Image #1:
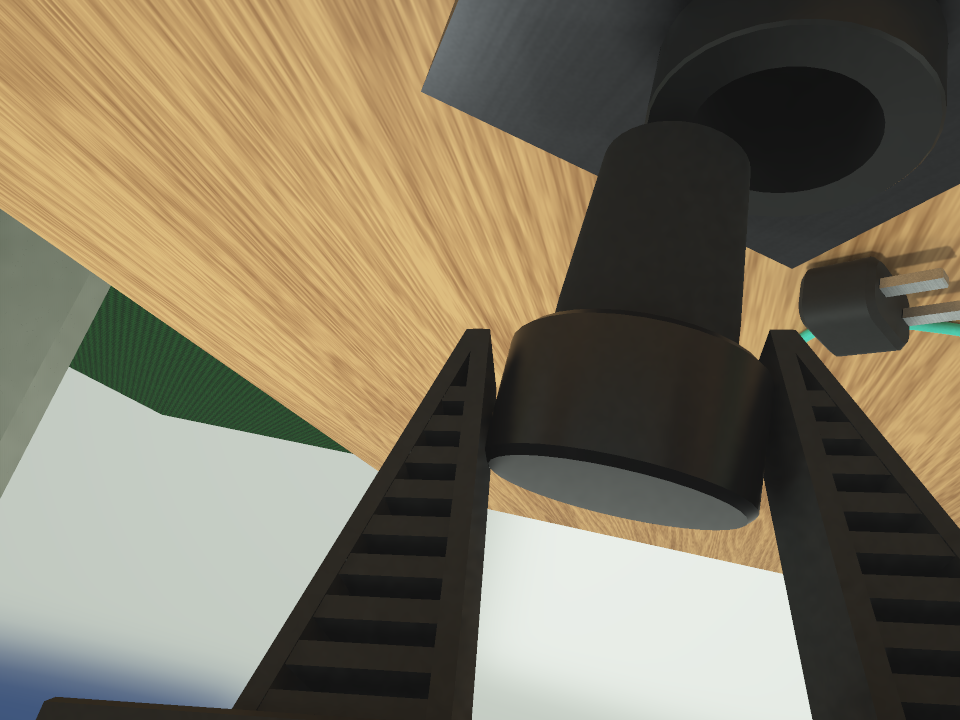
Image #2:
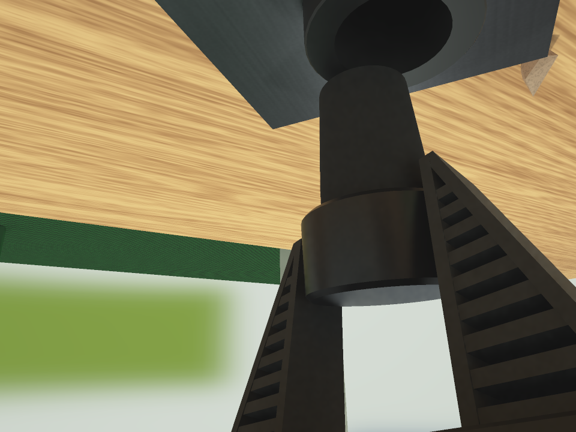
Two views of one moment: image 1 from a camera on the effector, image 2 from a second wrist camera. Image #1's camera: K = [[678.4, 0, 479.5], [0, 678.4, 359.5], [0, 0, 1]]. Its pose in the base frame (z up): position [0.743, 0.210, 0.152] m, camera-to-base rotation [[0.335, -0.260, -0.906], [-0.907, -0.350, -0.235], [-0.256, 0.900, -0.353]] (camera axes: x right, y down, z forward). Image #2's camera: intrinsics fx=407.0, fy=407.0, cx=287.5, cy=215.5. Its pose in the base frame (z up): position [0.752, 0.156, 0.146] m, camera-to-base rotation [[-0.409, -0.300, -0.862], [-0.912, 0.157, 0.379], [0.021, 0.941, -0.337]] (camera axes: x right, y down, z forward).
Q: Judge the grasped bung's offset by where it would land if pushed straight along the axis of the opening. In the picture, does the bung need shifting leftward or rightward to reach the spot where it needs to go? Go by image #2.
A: It needs shifting rightward.

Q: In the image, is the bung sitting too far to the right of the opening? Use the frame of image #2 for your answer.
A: No
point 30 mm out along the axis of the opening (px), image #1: (756, 339)
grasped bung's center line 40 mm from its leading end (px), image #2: (383, 263)
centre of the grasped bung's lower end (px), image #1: (674, 170)

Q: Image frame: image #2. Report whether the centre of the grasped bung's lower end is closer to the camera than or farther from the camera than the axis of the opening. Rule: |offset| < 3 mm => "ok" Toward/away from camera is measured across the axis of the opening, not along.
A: farther

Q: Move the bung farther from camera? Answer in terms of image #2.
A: No

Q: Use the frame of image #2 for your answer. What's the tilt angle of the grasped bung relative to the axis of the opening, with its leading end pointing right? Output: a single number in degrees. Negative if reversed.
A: -1.3
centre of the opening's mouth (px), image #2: (391, 39)

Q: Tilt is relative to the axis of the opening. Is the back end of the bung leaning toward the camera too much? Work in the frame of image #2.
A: No

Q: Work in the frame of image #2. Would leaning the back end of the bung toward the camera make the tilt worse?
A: No
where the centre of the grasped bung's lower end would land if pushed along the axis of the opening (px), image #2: (361, 80)
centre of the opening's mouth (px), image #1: (781, 136)
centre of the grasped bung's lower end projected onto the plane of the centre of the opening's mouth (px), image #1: (678, 149)
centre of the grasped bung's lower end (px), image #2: (362, 94)
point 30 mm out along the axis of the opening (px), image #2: (409, 171)

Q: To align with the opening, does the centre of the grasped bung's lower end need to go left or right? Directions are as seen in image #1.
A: right

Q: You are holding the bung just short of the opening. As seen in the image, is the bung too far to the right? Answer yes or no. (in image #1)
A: No
